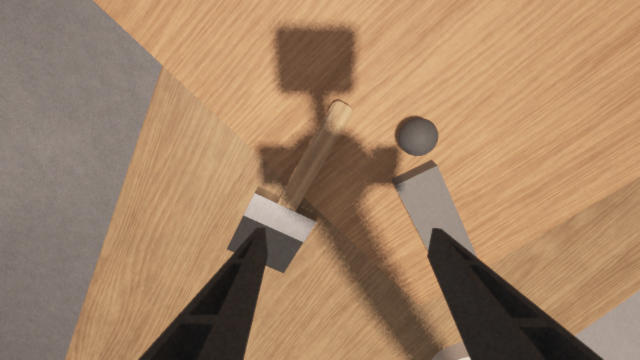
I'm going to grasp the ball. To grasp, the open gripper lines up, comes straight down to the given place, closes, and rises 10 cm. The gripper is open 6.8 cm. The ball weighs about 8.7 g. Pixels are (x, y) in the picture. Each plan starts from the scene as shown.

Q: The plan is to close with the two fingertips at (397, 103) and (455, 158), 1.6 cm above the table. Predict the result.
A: It's held firmly, and lifts cleanly.

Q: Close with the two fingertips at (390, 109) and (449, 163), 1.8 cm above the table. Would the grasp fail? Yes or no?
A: No

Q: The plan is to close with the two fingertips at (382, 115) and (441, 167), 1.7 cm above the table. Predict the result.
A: It's held firmly, and lifts cleanly.
